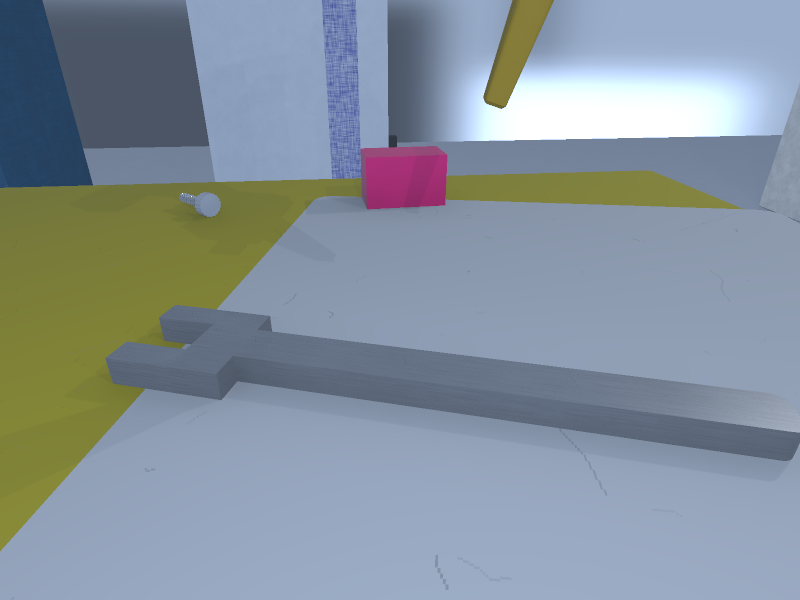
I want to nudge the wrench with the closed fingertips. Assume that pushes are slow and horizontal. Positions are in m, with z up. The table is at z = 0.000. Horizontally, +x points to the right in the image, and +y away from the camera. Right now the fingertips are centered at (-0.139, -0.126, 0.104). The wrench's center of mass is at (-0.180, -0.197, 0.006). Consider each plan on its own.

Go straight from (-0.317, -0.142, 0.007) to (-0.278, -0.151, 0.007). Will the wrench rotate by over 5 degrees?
No.

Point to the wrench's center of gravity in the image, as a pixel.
(400, 375)

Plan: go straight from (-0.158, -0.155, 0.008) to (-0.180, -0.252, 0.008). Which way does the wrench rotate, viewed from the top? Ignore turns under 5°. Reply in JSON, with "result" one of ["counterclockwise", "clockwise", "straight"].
{"result": "clockwise"}

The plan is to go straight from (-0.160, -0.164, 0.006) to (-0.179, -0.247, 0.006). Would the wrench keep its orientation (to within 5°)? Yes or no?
No

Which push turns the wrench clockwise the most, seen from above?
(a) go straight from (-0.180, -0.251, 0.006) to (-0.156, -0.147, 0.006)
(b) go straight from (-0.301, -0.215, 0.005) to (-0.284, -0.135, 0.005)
(b)

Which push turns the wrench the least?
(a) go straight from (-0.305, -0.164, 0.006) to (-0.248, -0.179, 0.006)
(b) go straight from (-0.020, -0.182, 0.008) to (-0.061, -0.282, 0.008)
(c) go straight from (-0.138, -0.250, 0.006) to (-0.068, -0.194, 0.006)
(a)

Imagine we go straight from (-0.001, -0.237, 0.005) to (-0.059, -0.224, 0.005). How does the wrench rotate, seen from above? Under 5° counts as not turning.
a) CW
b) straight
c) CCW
b

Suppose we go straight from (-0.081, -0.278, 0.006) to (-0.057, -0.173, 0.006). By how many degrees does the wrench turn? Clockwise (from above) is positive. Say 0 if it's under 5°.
-22

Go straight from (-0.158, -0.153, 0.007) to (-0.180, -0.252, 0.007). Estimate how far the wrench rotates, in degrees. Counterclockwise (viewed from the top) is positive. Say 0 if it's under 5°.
-31

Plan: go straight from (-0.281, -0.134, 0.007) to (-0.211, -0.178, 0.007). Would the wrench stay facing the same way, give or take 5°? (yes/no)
yes
